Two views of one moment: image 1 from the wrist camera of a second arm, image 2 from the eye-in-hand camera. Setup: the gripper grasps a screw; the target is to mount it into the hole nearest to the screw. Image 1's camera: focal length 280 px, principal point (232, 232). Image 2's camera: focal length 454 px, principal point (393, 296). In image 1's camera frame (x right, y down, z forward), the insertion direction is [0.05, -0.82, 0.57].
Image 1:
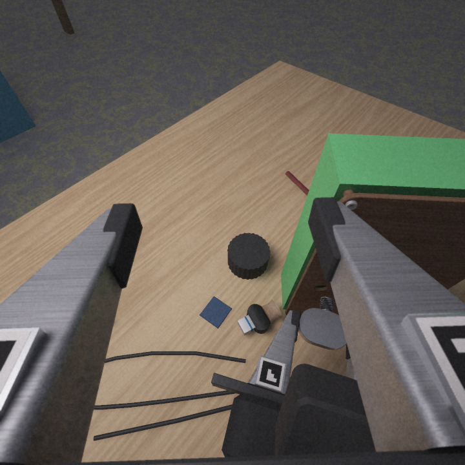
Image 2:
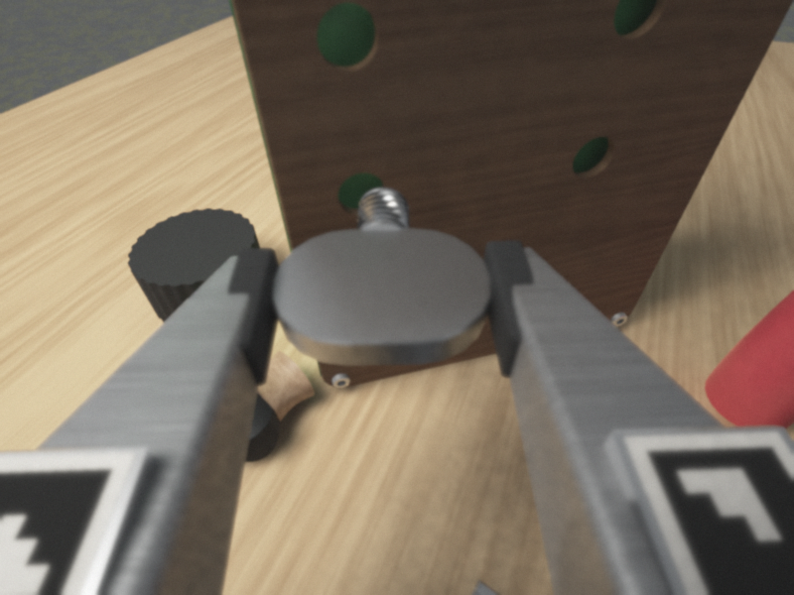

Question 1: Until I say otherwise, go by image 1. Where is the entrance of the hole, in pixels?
(320, 288)
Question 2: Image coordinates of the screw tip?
(327, 299)
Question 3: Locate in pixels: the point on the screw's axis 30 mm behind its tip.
(321, 339)
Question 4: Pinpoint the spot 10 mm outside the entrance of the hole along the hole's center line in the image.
(322, 300)
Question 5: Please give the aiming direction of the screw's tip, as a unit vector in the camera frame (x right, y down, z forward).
[0.29, -0.83, 0.48]
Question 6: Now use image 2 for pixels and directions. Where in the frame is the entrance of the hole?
(361, 194)
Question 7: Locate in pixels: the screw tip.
(383, 206)
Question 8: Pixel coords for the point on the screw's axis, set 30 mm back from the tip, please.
(381, 330)
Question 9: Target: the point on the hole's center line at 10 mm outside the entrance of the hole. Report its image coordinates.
(371, 221)
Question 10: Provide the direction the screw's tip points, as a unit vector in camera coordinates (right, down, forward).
[0.00, -0.76, 0.65]
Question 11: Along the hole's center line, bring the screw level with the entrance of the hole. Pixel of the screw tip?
(373, 181)
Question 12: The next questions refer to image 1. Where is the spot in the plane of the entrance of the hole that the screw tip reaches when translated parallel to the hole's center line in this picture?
(325, 286)
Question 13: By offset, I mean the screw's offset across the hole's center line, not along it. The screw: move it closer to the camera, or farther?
Farther
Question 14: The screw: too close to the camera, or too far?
Too close
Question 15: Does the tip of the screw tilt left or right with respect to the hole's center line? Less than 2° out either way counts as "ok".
Right
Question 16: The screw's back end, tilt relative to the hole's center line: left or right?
Left
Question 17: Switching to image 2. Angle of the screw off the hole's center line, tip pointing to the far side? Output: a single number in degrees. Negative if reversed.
-1
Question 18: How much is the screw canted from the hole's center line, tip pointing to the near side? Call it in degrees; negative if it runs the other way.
1
